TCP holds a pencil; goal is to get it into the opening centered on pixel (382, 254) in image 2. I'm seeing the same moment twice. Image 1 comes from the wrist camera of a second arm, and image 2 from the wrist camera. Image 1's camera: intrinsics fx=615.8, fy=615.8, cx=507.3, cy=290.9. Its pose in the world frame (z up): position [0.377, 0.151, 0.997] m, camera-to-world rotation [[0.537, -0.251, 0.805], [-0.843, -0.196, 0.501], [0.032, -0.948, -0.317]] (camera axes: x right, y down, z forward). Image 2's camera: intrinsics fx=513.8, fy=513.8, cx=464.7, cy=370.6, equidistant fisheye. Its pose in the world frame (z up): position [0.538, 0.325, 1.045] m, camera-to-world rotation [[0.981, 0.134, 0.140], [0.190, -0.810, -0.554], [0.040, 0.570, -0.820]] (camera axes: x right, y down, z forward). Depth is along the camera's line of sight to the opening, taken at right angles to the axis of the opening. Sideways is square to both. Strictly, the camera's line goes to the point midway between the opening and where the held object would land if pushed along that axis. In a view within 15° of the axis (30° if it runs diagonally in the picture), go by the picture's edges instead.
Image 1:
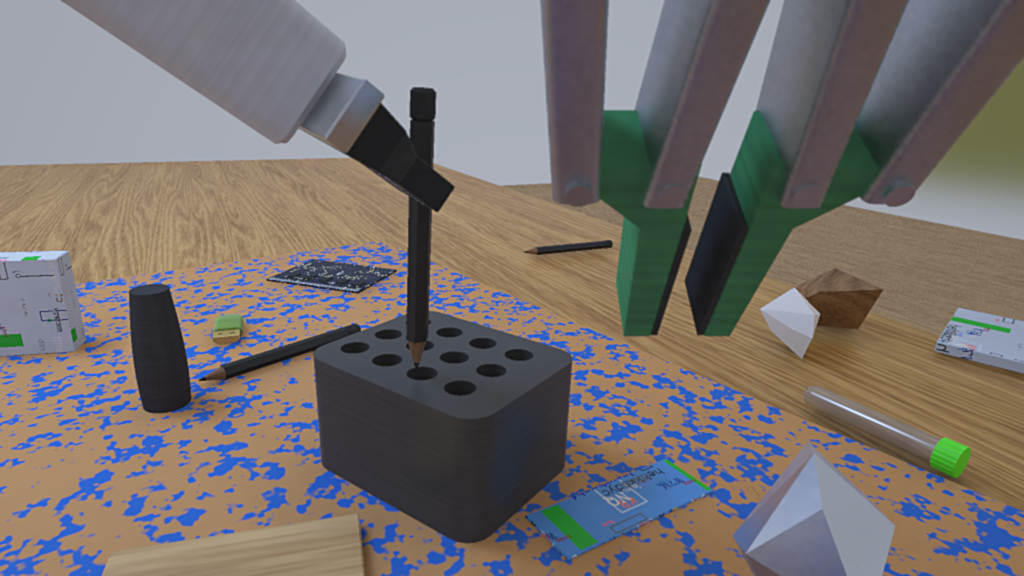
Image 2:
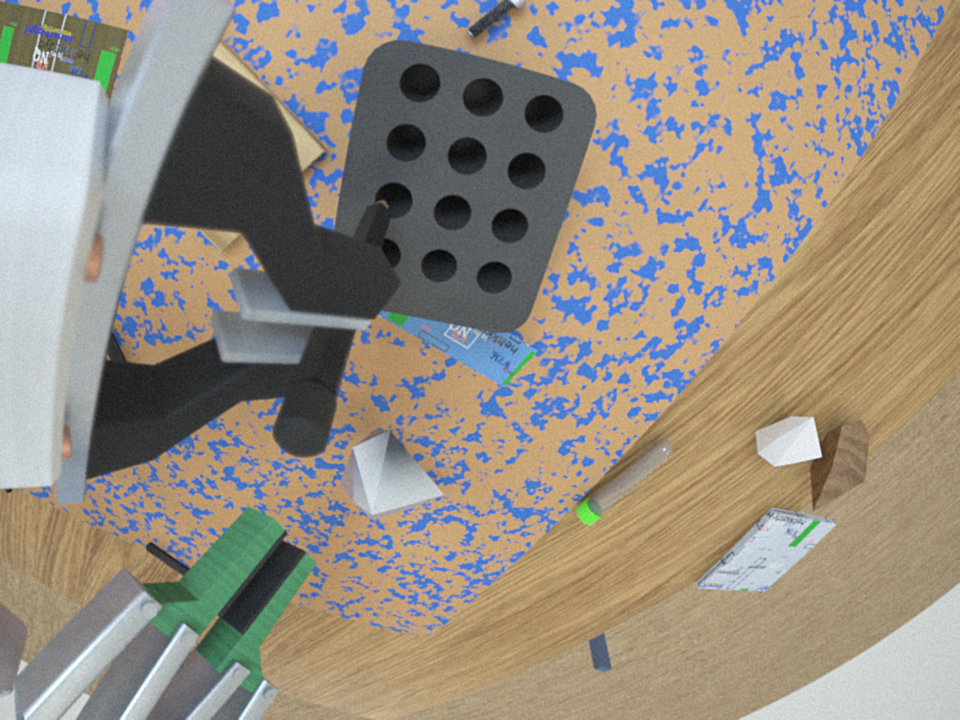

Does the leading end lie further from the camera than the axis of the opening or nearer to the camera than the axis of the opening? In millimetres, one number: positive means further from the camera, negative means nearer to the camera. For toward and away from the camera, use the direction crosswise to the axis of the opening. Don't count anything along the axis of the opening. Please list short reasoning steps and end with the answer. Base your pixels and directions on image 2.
Image 2: leading end at (384, 200), opening at (382, 254)
Image 1: leading end at (416, 368), opening at (460, 387)
Let g be the gap along the axis, d the offset away from image 2's camera, and s the offset to the right in image 2
s ≈ -4.7 mm
In image 2 it looks -15.3 mm out along the axis: 0.39 g + 0.92 d + 0.03 s = -15.3
In image 1 it looks 6.8 mm out along the axis: 0.89 g - 0.33 d + 0.32 s = 6.8
Solving: g = 2.8 mm, d = -17.7 mm
Answer: -17.7
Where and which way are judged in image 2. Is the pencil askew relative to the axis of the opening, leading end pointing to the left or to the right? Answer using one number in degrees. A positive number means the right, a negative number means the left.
0
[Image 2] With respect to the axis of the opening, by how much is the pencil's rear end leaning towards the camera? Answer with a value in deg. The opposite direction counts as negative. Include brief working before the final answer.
Leading end at (384, 200)
50 mm back along its center line: (352, 282)
If it were straight, that would be at (358, 268)
The difference has a component of 14.7 px further from the camera
At about 4.45 px/mm, that's 14.7 / 4.45 = 3.3 mm
Its rear end leans asin(3.3 / 50) = 4° that way, so its leading end points nearer to the camera
Answer: -4
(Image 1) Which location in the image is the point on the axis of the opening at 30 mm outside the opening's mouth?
(460, 305)
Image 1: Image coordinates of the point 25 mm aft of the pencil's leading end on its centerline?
(418, 303)
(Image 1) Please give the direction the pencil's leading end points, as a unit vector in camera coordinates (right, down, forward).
[-0.08, 0.93, 0.36]
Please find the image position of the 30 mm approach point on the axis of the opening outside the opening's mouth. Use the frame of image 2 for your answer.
(371, 298)
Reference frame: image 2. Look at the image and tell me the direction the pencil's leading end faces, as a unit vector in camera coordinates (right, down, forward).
[-0.01, -0.62, 0.79]
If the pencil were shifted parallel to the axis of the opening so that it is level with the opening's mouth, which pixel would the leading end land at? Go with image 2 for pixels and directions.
(384, 198)
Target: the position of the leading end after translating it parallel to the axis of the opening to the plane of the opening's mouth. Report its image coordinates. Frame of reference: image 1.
(416, 375)
